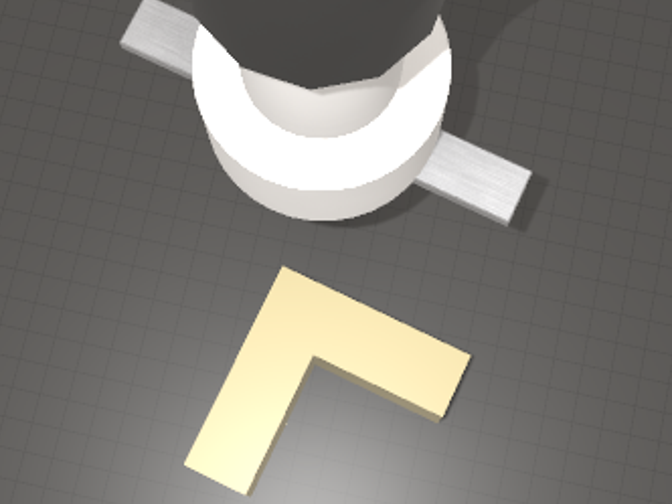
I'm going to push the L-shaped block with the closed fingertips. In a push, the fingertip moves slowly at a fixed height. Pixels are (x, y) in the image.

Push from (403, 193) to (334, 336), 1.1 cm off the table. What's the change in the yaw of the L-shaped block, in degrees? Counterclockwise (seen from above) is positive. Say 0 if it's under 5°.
0
